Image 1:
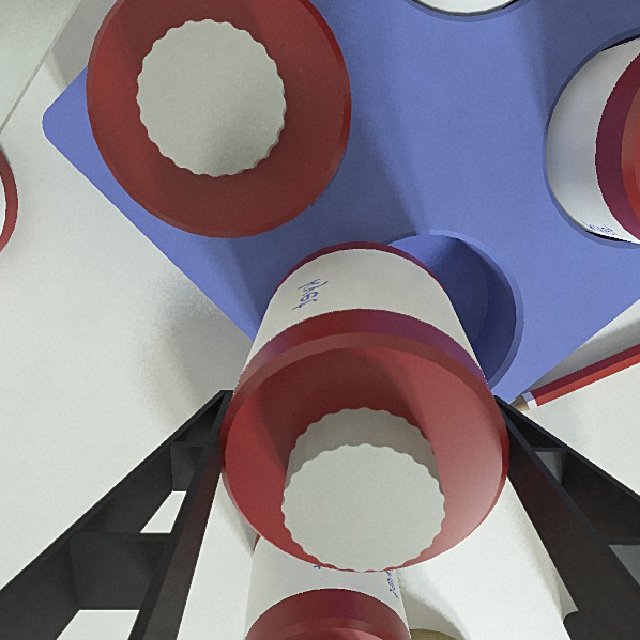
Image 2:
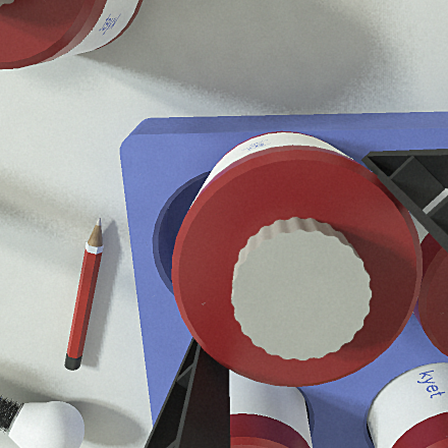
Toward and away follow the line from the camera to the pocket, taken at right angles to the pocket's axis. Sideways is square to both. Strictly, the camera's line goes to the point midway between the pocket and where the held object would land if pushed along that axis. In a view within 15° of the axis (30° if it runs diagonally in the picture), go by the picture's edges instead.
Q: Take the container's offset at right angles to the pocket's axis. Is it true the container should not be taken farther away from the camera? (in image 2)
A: No
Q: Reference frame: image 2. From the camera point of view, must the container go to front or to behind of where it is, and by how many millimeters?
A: To behind, 16 mm
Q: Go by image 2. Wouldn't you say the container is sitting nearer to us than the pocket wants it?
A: Yes
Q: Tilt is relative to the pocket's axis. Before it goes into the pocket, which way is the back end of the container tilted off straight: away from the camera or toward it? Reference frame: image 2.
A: The back end is tilted 8° toward the camera.
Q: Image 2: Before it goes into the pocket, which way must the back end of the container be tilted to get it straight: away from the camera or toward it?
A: The back end must be tilted 8° away from the camera.
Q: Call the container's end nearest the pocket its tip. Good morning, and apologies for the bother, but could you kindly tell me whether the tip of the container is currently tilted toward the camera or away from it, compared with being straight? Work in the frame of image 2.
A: Away
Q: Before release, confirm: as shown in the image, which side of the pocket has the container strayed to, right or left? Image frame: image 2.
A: Right
